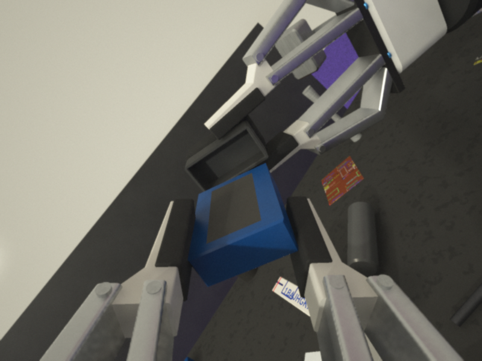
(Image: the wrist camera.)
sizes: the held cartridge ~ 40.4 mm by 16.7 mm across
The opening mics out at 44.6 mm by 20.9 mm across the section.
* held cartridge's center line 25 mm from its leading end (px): (240, 215)
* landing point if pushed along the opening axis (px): (236, 170)

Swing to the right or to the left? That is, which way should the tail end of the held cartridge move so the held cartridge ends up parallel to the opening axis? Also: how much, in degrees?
0°
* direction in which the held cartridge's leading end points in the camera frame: [-0.04, -0.44, 0.90]
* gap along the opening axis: 26.6 mm
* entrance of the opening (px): (226, 162)

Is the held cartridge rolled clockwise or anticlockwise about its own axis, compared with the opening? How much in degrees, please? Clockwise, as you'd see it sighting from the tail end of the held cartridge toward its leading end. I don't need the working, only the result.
8° clockwise

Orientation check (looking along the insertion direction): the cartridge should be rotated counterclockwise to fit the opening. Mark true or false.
True
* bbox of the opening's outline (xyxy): [187, 129, 265, 192]

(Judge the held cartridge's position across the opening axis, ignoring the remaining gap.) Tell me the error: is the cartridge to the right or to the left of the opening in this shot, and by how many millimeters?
To the right, 6.4 millimeters

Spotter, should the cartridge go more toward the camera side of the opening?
Yes
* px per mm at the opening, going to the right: 1.6
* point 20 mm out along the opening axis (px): (226, 176)

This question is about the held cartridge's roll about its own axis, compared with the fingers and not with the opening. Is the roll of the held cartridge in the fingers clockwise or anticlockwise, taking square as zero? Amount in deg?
26° anticlockwise

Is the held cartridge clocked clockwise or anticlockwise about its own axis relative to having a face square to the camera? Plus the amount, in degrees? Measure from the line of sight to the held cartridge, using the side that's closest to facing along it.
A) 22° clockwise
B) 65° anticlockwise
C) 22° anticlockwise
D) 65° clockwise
C
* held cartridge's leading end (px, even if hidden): (238, 190)
